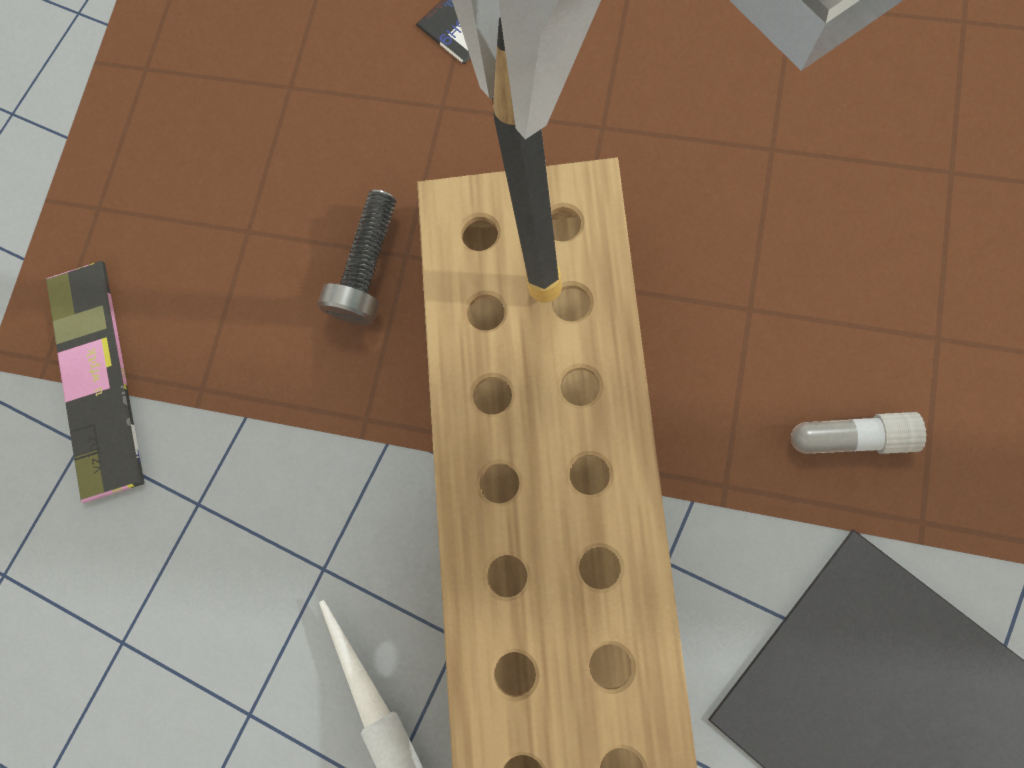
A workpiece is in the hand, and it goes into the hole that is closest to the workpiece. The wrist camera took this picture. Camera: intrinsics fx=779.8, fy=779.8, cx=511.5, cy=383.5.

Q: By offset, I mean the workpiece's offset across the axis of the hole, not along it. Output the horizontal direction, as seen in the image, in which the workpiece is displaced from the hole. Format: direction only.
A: left
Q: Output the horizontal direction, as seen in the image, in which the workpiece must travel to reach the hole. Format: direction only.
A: right
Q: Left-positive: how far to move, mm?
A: -7 mm
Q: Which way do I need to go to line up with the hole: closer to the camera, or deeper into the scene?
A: Closer to the camera.
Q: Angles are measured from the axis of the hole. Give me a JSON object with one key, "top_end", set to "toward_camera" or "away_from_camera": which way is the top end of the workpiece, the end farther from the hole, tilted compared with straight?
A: {"top_end": "away_from_camera"}
